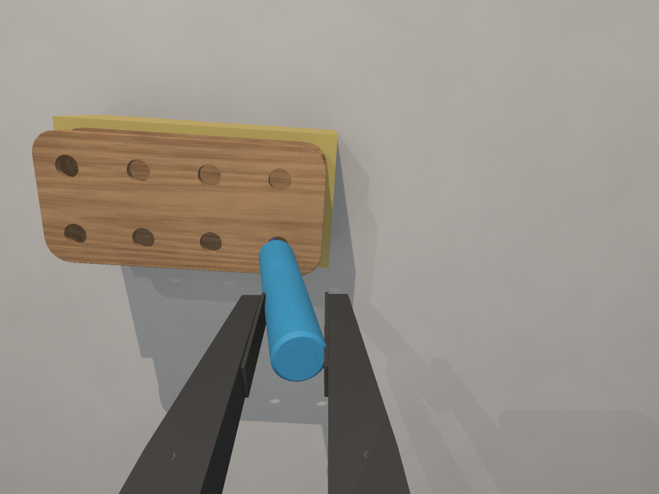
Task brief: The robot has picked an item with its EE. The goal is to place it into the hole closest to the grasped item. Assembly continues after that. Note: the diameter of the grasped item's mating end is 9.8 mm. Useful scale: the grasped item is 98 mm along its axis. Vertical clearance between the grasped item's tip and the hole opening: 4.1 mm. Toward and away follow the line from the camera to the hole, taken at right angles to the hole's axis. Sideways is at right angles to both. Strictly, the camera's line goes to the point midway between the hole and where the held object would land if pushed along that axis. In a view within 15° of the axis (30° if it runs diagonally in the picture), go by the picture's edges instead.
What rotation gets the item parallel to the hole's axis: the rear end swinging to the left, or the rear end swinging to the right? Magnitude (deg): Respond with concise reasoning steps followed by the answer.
Tip at (272, 240)
50 mm back along its center line: (282, 282)
If it were straight, that would be at (254, 282)
The difference has a component of 26.0 px to the right
At about 2.87 px/mm, that's 26.0 / 2.87 = 9.1 mm
Its rear end leans asin(9.1 / 50) = 10° that way, so its tip points to the left
Answer: left, 10°

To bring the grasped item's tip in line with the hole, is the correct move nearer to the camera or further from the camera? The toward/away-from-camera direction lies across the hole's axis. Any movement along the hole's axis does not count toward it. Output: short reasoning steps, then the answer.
Tip at (272, 240), hole at (278, 246)
Gap along the axis ≈ 4.1 mm
Pushed straight in, it lands at (273, 237)
Its miss has a component of 6.9 px nearer to the camera
Scale that way ≈ 2.01 px/mm
Offset = 6.9 / 2.01 = 3.4 mm
Answer: further
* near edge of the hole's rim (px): (281, 237)
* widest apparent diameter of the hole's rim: 22 px
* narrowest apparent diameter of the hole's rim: 20 px
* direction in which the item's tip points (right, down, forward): [-0.19, -0.31, 0.93]
